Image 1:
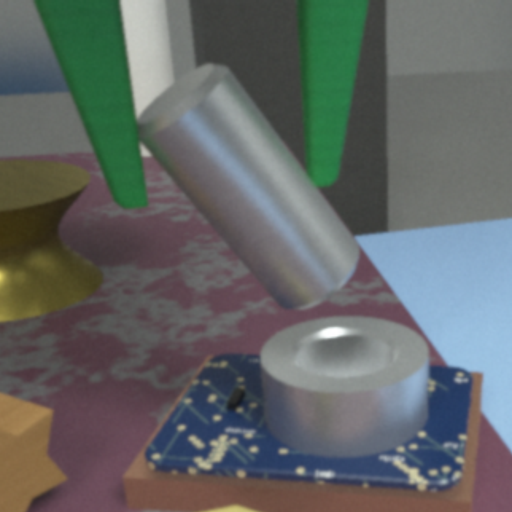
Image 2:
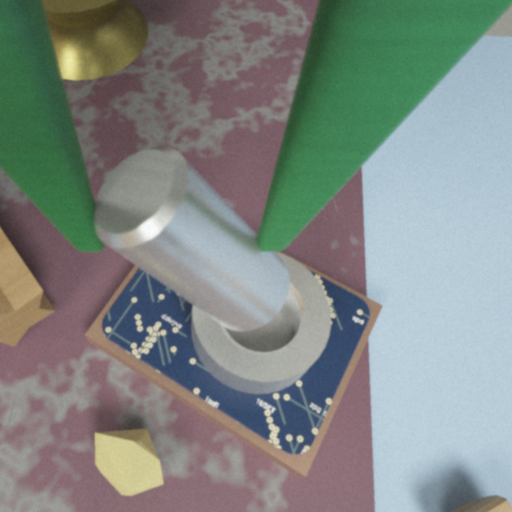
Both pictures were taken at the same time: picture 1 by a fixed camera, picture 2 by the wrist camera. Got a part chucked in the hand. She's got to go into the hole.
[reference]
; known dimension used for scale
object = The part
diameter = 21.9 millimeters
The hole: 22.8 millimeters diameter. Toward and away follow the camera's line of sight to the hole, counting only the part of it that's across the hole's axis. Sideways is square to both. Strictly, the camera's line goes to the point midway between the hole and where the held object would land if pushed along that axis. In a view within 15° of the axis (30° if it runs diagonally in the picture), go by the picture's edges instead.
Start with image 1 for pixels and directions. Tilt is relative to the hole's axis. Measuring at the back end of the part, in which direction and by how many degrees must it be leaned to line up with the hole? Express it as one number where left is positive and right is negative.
-32°

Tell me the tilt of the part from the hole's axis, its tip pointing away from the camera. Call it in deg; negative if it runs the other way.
+7

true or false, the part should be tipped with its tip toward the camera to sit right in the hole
true

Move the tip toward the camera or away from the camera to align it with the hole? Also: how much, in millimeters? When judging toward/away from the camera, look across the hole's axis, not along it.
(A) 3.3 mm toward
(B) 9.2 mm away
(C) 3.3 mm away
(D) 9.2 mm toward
C

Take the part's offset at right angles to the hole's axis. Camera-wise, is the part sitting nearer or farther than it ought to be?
nearer

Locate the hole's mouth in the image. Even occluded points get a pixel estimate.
(345, 351)

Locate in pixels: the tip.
(322, 280)

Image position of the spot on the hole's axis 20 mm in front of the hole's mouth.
(342, 271)

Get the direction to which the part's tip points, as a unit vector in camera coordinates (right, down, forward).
[0.50, 0.67, 0.55]

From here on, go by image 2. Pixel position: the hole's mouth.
(261, 311)

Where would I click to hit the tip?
(251, 291)

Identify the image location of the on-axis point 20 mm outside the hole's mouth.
(272, 284)

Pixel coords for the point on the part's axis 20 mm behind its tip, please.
(211, 257)

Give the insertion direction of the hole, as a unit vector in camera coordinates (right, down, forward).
[0.00, 0.48, 0.87]

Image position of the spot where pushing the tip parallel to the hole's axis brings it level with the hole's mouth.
(243, 316)

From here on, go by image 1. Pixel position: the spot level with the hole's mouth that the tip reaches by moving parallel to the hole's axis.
(326, 358)
